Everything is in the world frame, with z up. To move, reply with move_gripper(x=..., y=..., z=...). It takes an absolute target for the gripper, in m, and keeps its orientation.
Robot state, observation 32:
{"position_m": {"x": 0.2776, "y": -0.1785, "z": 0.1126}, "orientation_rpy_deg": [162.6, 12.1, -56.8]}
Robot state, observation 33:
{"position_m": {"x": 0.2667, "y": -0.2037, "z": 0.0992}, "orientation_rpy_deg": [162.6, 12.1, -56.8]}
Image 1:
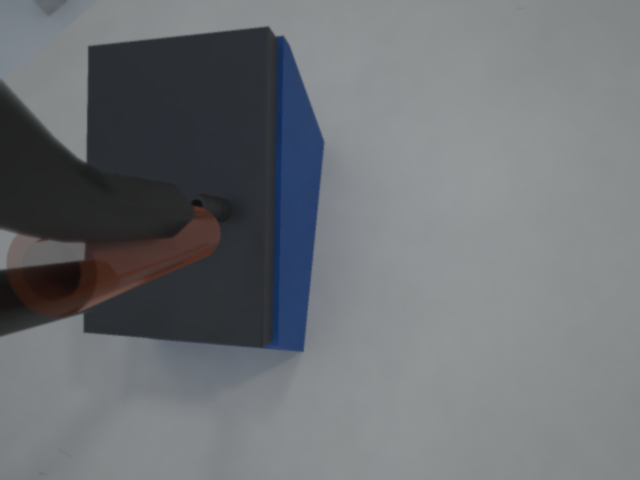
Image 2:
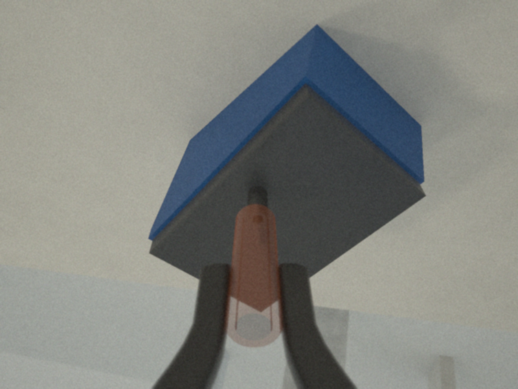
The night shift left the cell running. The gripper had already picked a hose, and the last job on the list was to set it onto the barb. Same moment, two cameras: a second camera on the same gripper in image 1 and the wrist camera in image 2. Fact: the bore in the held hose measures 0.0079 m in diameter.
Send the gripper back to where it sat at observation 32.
move_gripper(x=0.2776, y=-0.1785, z=0.1126)

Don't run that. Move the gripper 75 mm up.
move_gripper(x=0.2667, y=-0.2037, z=0.1742)
